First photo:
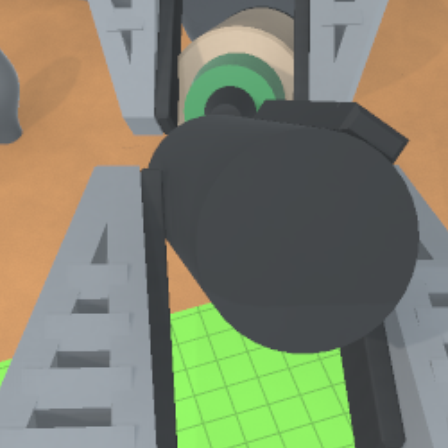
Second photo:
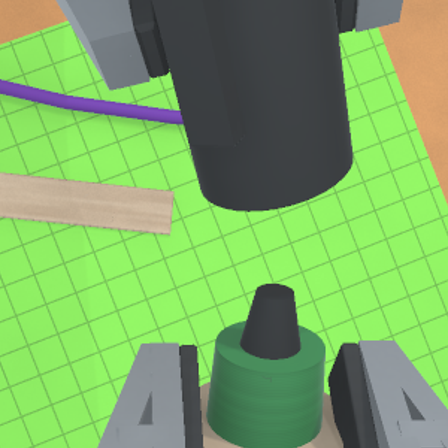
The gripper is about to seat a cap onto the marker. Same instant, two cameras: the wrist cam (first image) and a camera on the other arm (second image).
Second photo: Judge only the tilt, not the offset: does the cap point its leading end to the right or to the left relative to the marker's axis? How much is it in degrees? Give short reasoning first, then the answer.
Leading end at (275, 173)
10 mm back along its center line: (259, 86)
If it were straight, that would be at (283, 79)
The difference has a component of 23.3 px to the left
At about 9.57 px/mm, that's 23.3 / 9.57 = 2.4 mm
Its rear end leans asin(2.4 / 10) = 14° that way, so its leading end points to the right
Answer: Right, 14 degrees
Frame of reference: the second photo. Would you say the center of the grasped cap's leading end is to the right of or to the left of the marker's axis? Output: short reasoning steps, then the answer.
Leading end at (275, 173), marker at (275, 291)
Gap along the axis ≈ 11.8 mm
Pushed straight on, it lands at (267, 269)
Its miss has a component of 9.1 px to the left
Scale that way ≈ 8.64 px/mm
Offset = 9.1 / 8.64 = 1.1 mm
Answer: Left
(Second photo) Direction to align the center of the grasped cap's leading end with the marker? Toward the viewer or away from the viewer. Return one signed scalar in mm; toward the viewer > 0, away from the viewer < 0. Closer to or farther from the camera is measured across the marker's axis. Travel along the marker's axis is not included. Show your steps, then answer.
Leading end at (275, 173), marker at (275, 291)
Gap along the axis ≈ 11.8 mm
Pushed straight on, it lands at (267, 269)
Its miss has a component of 20.9 px away from the viewer
Scale that way ≈ 3.51 px/mm
Offset = 20.9 / 3.51 = 6.0 mm
Answer: +6.0
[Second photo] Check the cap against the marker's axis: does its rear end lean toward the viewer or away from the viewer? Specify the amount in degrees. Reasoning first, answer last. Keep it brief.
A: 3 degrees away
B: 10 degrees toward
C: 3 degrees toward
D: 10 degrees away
If it were straight, the cap would be seen about 74° from end-on
It's seen about 64° from end-on
Its rear end leans 74 - 64 = 10° toward the viewer, so its leading end points away from the viewer
Answer: B
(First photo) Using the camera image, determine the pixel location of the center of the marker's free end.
(225, 120)
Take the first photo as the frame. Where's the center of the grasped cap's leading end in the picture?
(216, 186)
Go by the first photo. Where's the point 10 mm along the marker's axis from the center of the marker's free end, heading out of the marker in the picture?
(217, 133)
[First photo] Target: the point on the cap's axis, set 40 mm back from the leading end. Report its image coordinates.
(303, 238)
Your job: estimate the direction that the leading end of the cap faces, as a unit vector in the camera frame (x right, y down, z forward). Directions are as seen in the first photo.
[-0.12, -0.11, 0.99]
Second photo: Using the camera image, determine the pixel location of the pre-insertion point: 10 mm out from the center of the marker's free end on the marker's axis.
(282, 206)
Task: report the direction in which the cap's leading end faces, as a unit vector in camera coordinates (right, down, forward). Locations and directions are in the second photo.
[0.24, 0.76, 0.60]
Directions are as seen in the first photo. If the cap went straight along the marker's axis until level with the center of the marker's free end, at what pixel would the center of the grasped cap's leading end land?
(225, 165)
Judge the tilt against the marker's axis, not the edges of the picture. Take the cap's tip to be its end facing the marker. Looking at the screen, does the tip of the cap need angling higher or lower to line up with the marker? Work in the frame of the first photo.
Higher
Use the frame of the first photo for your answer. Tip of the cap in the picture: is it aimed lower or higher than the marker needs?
lower
